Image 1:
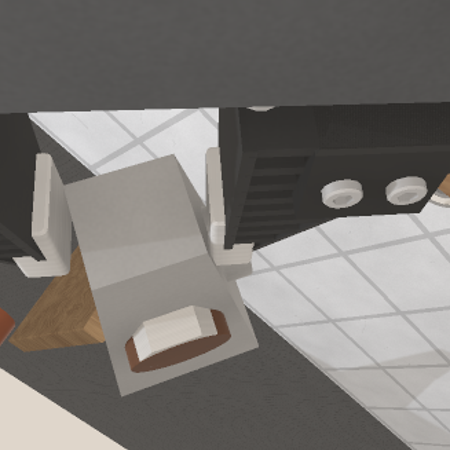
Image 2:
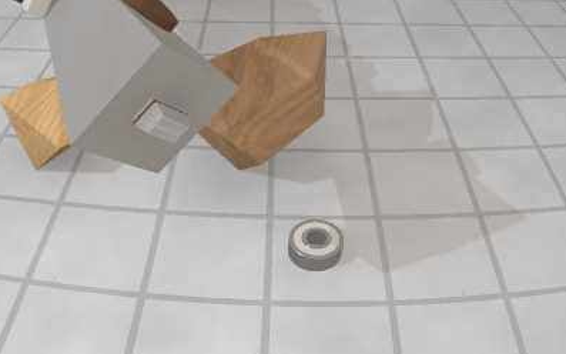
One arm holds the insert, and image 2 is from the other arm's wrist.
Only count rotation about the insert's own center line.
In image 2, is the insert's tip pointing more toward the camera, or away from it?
toward

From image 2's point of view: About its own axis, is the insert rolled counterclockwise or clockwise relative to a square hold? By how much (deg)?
clockwise, 14 deg
